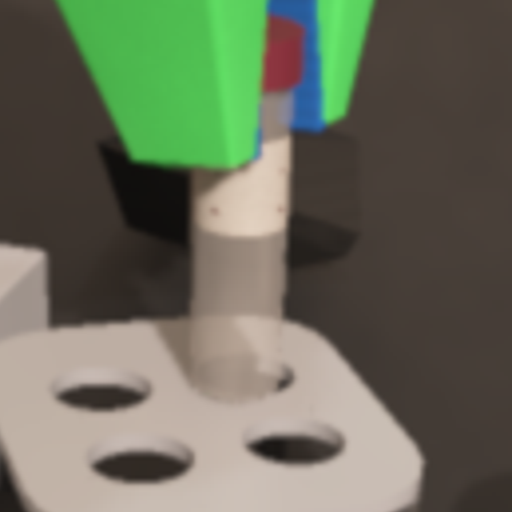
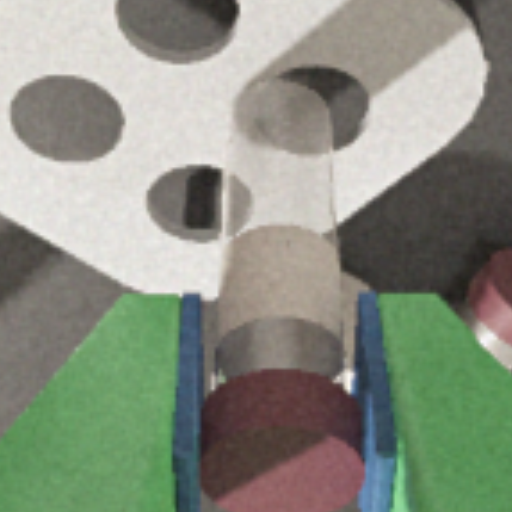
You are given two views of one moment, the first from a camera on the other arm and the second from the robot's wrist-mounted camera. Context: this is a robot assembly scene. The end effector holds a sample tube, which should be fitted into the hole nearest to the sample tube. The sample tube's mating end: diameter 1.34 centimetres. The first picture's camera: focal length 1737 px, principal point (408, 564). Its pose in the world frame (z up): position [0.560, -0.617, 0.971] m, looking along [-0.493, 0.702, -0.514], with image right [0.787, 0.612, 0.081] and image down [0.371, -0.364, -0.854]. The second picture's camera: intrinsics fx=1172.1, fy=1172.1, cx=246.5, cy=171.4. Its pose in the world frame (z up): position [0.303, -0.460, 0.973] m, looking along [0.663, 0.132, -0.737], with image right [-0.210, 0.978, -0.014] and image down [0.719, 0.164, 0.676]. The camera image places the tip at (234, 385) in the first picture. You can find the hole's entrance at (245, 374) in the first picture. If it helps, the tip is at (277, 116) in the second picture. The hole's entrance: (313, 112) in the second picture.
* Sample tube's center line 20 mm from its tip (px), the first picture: (238, 260)
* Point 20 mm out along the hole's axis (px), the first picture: (250, 251)
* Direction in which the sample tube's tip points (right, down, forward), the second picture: [0.01, -0.68, 0.74]
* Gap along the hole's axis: 0.2 mm
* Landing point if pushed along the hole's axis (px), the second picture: (277, 115)
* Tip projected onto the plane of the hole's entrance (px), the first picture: (234, 386)

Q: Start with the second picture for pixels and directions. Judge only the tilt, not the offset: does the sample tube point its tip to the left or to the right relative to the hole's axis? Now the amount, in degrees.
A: 0°

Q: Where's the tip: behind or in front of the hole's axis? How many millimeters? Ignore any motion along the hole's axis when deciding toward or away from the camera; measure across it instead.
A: 0.4 mm behind

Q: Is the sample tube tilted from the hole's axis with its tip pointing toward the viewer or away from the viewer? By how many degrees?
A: 0°
